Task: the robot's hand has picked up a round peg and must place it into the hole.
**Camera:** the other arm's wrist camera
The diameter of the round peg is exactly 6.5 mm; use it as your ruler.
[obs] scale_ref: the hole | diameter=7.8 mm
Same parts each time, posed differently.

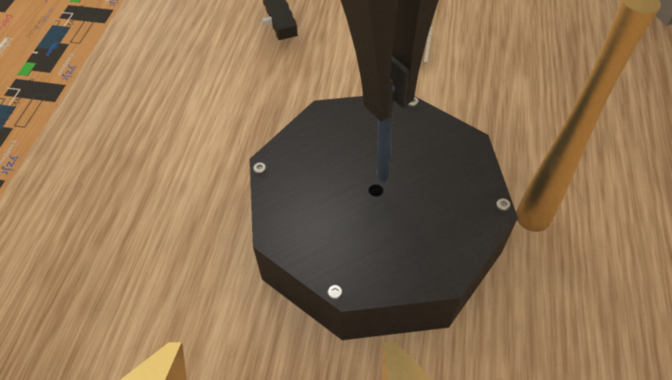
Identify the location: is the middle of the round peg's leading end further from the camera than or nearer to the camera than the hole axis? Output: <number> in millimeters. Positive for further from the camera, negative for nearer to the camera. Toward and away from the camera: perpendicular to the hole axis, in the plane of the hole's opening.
1.8
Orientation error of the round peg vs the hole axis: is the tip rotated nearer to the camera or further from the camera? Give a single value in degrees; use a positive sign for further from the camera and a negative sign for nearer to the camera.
3
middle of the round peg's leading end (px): x=383, y=178

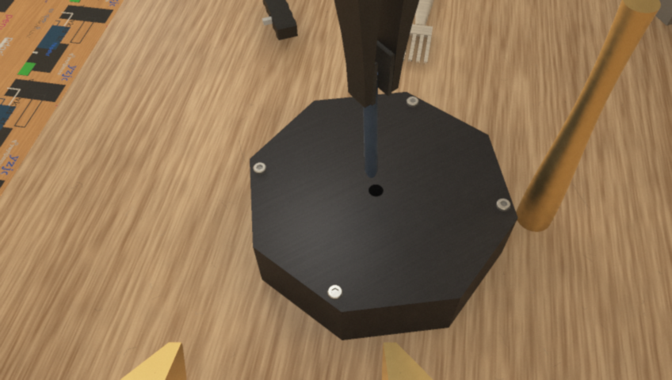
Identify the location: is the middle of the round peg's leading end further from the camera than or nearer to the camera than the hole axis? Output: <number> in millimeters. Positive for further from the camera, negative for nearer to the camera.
0.6
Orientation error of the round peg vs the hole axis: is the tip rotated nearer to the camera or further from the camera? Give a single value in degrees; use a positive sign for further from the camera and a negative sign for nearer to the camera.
-1
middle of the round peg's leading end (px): x=371, y=174

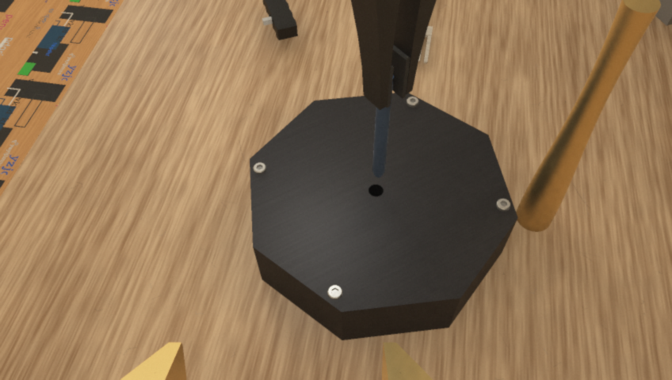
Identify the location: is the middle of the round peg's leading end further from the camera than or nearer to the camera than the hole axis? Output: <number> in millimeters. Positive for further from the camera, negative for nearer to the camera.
3.9
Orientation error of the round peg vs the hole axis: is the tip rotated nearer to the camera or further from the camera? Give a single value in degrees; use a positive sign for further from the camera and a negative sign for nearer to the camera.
0
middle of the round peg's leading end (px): x=378, y=174

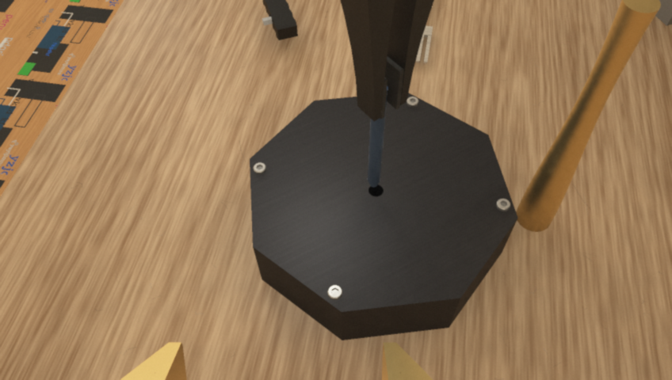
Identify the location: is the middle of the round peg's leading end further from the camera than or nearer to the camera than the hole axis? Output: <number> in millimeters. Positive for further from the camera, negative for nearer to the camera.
-0.7
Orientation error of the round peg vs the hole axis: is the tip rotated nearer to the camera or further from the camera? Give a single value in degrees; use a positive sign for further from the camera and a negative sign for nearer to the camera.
0
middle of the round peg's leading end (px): x=373, y=183

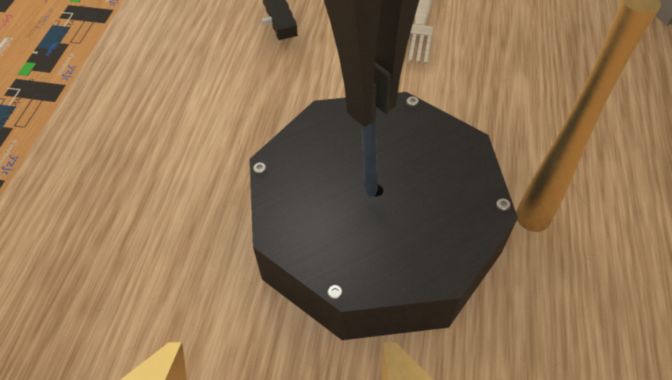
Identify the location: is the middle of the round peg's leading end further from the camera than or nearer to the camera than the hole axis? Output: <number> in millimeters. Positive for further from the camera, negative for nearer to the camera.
-5.7
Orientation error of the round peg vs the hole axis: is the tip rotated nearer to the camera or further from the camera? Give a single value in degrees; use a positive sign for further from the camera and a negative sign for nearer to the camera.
-3
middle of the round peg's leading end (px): x=371, y=193
